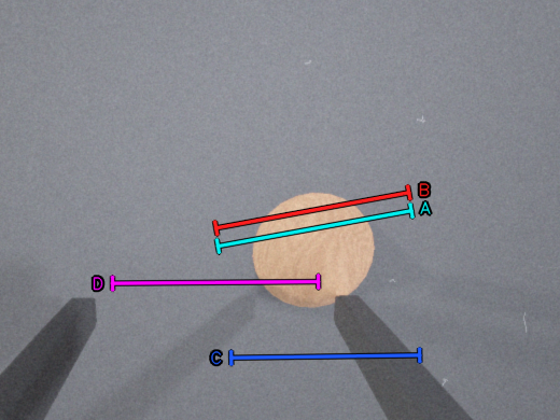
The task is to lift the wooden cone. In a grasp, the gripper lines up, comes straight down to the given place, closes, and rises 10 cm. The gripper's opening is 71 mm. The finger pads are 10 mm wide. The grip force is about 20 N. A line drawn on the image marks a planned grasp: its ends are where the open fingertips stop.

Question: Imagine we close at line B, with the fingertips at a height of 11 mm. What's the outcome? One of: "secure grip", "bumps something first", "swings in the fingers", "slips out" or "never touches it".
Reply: never touches it
